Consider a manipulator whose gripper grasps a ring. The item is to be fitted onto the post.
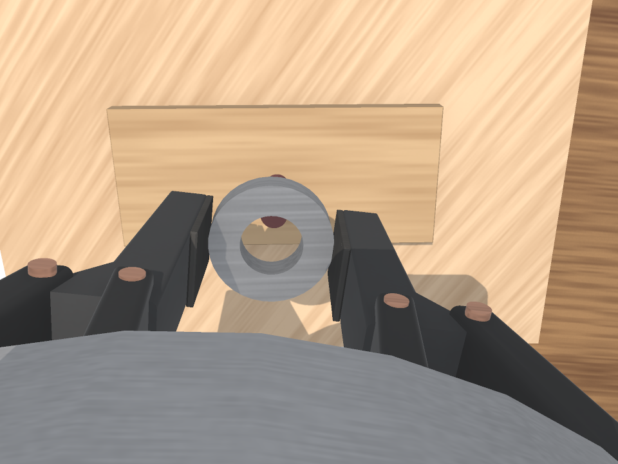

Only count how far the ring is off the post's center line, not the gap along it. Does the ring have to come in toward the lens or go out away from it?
out
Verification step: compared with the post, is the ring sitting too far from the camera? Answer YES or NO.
NO
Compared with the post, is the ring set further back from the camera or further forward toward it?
Further forward
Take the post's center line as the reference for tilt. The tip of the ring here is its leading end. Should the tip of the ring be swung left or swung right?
It should be swung right.
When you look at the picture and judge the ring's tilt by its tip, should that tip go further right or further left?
The tip should go further right.
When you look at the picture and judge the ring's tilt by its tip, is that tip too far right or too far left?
The tip is too far left.
